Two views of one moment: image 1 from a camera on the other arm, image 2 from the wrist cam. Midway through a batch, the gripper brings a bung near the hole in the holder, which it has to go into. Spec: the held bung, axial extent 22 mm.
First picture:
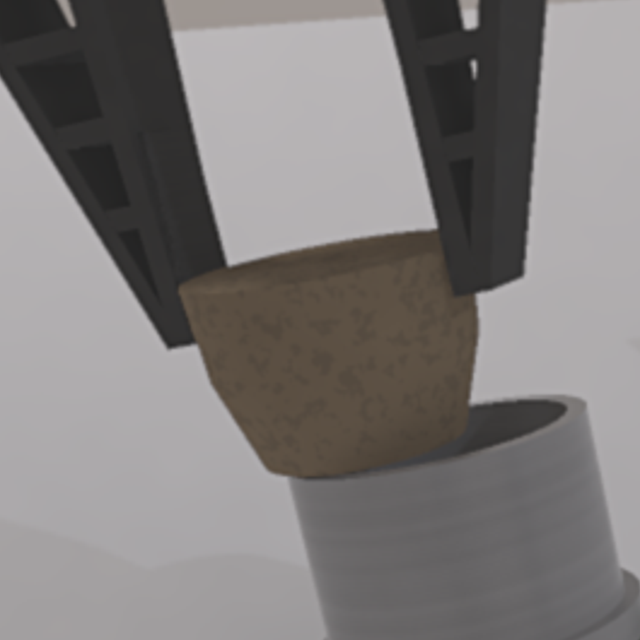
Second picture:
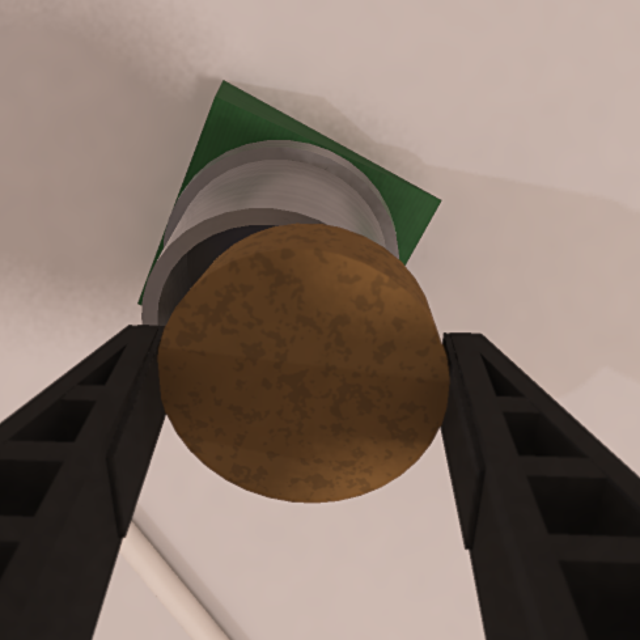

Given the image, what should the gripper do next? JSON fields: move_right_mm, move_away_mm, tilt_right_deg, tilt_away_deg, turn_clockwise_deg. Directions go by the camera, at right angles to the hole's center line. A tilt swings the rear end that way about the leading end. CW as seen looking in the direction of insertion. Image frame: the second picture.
{"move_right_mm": -6.4, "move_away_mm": 5.3, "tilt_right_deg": 2, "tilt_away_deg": 2, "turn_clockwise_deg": 0}
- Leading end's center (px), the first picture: [366, 445]
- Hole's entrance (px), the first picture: [436, 434]
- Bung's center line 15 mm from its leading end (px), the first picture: [339, 321]
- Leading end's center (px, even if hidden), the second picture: [316, 305]
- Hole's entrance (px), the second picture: [266, 328]
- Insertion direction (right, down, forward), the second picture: [0.06, -0.48, 0.87]
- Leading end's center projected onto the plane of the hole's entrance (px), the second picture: [316, 303]
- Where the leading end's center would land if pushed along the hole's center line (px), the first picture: [368, 451]
